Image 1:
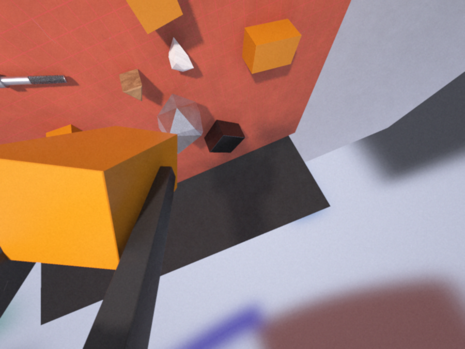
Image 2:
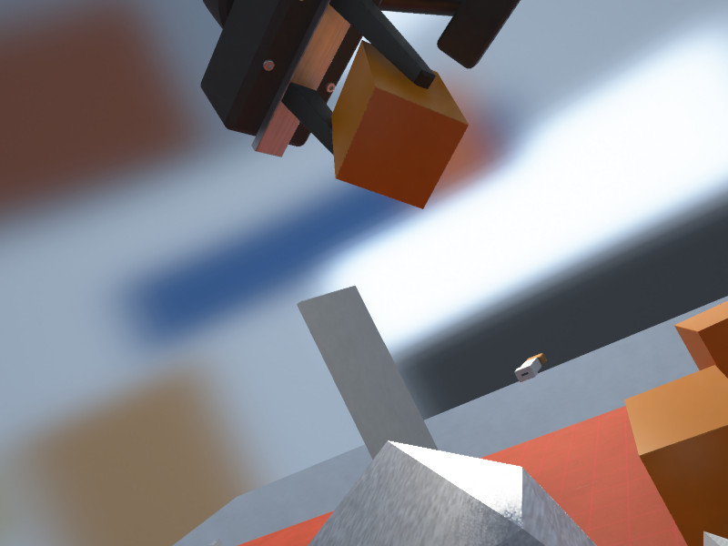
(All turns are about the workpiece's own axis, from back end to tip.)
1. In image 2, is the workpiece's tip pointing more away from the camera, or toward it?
Toward
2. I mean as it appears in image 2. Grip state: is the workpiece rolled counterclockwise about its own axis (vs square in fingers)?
Yes
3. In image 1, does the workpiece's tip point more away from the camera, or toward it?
Away
